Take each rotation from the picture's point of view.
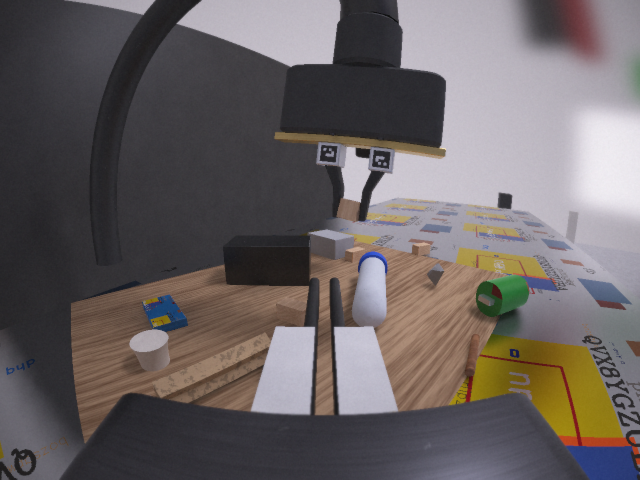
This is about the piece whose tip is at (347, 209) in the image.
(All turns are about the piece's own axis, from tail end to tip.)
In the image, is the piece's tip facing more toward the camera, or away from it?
Toward
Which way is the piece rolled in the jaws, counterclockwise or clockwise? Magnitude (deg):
6.2° clockwise
